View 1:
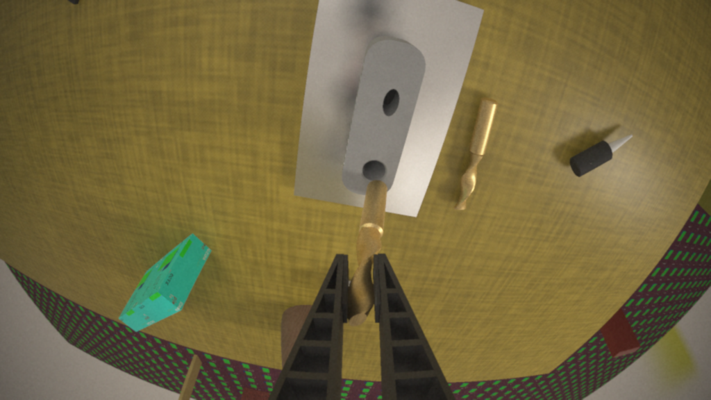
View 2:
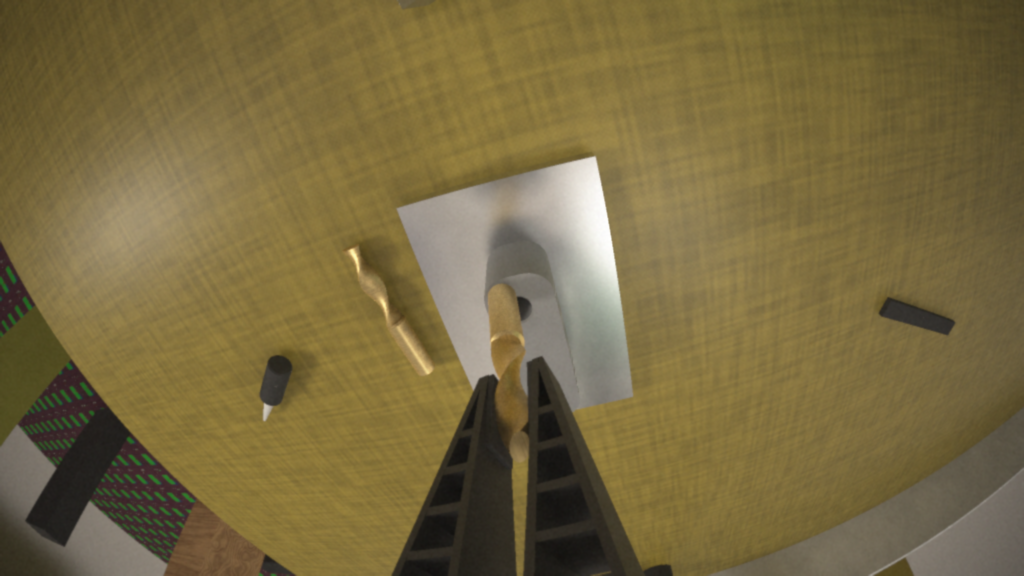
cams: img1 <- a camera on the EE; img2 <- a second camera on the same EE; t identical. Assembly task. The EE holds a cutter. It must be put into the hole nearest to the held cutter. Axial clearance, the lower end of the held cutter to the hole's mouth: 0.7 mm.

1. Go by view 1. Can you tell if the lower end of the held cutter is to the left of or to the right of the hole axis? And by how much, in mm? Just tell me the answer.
Right, 2 mm
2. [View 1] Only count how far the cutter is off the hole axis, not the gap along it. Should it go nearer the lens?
Yes
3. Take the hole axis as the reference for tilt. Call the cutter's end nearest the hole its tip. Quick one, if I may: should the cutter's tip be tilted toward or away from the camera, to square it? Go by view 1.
Away
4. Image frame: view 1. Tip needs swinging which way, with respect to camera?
Away from the camera.
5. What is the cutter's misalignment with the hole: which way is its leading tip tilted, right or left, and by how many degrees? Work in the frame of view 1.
Right, 6 degrees
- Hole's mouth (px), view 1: [373, 171]
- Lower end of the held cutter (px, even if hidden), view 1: [377, 187]
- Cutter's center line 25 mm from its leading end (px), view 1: [373, 214]
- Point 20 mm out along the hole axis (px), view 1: [374, 189]
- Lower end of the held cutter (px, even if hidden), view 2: [501, 295]
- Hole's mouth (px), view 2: [517, 310]
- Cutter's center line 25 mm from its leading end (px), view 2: [505, 324]
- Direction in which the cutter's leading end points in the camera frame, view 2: [-0.07, -0.43, 0.90]
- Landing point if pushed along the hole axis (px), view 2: [501, 294]
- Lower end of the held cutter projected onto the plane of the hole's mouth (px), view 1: [377, 186]
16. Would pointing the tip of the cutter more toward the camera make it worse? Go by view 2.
No
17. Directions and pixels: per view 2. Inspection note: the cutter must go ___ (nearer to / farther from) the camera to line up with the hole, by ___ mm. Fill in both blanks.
Farther from, 9 mm
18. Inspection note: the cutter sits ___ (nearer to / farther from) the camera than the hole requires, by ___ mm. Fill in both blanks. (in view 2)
Nearer to, 9 mm
